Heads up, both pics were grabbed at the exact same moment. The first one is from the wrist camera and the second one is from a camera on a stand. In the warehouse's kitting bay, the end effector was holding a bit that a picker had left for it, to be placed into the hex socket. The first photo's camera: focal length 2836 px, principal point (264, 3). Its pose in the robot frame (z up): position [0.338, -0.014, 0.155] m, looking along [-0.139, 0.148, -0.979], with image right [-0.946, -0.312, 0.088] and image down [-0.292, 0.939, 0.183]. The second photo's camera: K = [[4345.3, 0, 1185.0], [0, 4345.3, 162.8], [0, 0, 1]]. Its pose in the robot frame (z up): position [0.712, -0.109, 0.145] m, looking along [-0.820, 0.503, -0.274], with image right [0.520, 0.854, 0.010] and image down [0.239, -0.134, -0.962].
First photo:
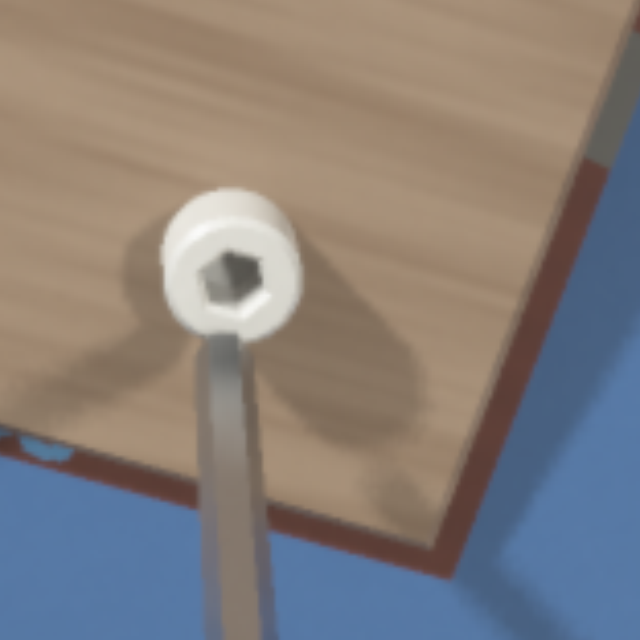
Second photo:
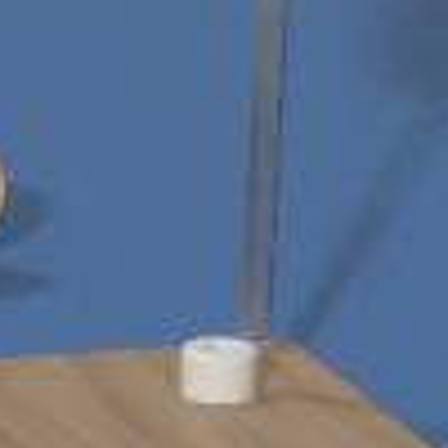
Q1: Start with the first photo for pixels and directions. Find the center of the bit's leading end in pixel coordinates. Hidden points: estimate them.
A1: (223, 355)

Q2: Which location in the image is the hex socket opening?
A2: (233, 284)

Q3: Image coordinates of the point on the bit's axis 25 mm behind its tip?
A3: (236, 569)

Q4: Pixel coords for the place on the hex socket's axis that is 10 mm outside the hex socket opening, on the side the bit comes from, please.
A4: (243, 357)

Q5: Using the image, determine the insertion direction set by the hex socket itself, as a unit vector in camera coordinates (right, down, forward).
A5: [-0.06, -0.27, 0.96]

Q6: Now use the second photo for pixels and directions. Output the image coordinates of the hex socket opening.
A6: (221, 346)

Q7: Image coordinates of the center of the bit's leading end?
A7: (255, 331)

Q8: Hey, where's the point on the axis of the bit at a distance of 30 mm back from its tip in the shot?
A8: (271, 38)

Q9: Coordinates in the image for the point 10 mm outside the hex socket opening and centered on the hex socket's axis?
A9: (225, 248)

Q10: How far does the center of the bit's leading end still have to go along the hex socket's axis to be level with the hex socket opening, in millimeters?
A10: 1.1 mm

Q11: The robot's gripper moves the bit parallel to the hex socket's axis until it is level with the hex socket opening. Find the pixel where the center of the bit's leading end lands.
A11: (254, 342)

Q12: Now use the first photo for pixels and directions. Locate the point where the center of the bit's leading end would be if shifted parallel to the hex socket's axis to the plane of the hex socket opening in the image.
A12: (222, 347)

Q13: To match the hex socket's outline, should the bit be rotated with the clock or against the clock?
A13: with

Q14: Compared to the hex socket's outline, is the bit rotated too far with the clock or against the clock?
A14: against

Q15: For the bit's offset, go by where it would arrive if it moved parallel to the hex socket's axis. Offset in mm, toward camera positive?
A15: -3.6 mm

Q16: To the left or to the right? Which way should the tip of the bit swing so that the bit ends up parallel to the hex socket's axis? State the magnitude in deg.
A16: Left, 1°

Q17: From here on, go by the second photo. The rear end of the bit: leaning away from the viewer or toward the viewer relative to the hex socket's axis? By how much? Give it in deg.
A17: Toward, 1°
